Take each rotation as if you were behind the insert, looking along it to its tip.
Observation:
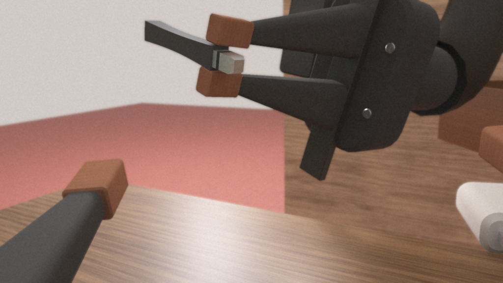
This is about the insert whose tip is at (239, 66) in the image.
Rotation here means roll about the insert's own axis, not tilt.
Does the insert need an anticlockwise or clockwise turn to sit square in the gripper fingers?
anticlockwise
